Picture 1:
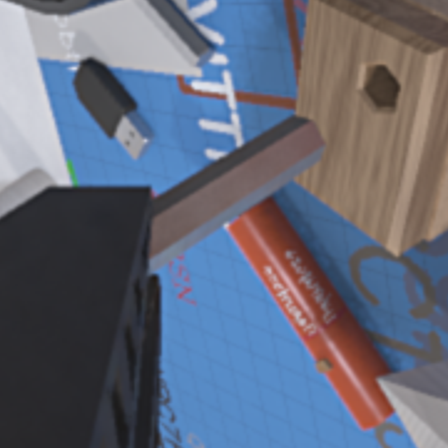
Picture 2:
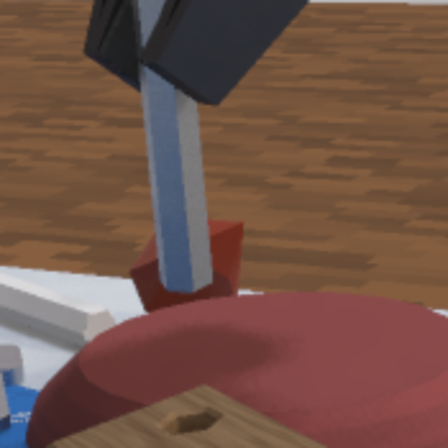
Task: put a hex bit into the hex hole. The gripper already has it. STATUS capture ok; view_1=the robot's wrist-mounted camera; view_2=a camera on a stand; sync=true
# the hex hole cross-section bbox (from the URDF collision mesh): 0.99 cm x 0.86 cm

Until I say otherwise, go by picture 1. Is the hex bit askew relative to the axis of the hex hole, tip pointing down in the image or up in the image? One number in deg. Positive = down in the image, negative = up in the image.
-6

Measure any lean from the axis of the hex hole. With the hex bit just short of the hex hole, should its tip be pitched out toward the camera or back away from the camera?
Back away from the camera

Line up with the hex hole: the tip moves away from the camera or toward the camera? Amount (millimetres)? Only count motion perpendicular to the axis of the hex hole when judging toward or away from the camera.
Away, 3 mm

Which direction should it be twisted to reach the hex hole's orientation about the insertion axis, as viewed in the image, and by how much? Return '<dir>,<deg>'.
counterclockwise,15

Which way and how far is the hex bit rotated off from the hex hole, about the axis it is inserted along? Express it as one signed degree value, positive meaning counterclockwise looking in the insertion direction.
-15°
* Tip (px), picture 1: x=308, y=136
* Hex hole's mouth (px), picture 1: x=378, y=87
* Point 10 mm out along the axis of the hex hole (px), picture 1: x=342, y=103
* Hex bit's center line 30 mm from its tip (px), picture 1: x=164, y=227
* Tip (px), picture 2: x=186, y=283
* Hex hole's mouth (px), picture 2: x=189, y=420
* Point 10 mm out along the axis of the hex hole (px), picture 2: x=179, y=366
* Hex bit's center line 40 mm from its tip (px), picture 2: x=164, y=54
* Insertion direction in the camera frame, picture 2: [0.22, 0.92, 0.34]
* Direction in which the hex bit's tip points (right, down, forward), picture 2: [0.14, 0.89, 0.43]
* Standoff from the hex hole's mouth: 23 mm
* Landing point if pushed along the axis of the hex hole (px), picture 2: x=211, y=410
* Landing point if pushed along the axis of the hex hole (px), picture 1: x=396, y=95

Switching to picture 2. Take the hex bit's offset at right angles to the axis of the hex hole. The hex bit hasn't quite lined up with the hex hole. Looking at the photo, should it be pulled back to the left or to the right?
It should be pulled back to the left.
